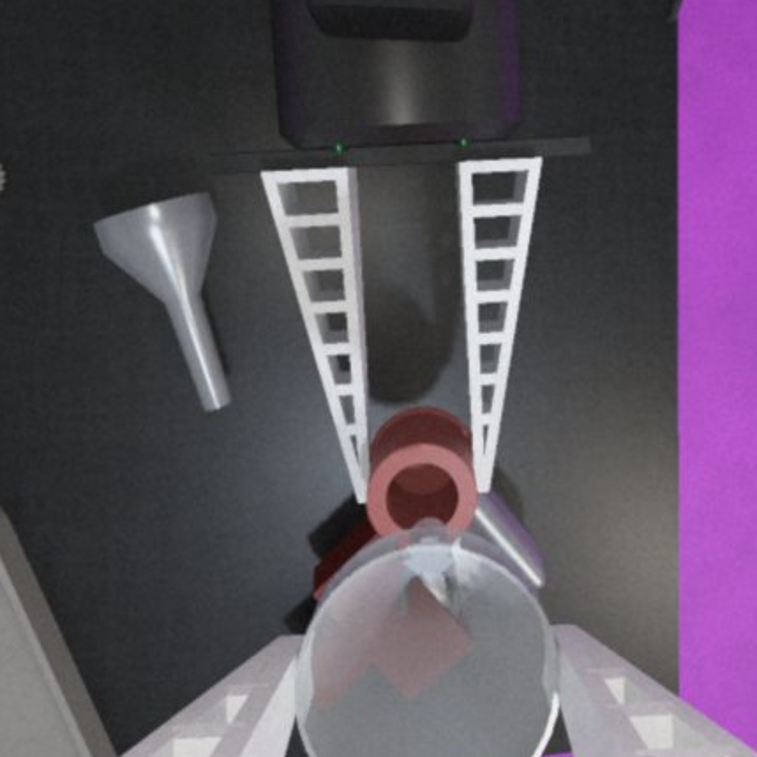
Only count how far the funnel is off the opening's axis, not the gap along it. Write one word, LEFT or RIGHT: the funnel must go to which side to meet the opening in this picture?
LEFT

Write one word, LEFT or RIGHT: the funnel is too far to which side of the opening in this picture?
RIGHT

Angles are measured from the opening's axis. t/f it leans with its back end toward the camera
true

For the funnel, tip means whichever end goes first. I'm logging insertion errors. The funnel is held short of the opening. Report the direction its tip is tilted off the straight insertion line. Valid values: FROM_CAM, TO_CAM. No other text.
FROM_CAM

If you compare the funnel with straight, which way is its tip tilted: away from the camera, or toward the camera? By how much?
Away from the camera, 10 degrees

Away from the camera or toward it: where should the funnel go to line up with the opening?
Away from it
